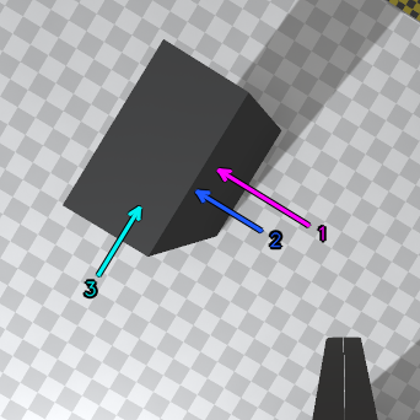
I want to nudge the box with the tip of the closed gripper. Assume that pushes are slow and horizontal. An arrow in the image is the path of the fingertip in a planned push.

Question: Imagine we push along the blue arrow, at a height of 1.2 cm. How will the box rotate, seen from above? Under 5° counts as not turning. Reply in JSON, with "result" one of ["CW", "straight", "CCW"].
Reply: {"result": "CW"}
